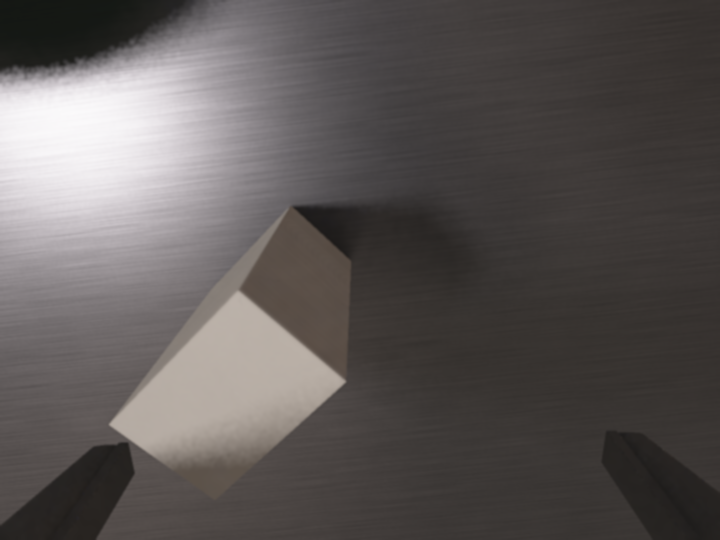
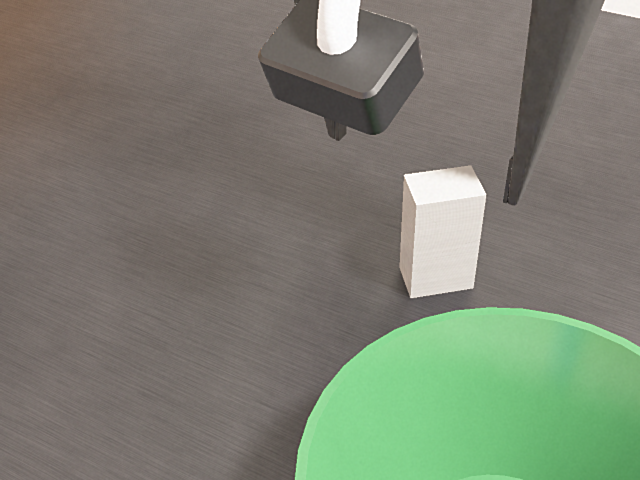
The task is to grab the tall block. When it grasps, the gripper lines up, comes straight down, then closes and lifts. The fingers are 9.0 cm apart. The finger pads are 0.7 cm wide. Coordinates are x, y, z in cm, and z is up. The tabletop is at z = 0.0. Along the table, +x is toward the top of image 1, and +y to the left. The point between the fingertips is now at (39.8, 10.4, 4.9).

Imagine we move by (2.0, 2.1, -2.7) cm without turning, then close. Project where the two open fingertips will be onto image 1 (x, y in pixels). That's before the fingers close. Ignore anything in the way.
(75, 307) and (468, 297)

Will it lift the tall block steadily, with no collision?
Yes.

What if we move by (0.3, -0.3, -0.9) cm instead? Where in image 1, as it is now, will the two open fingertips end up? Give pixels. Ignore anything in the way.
(166, 416) and (600, 406)

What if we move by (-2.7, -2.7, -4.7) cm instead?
(305, 424) and (608, 416)
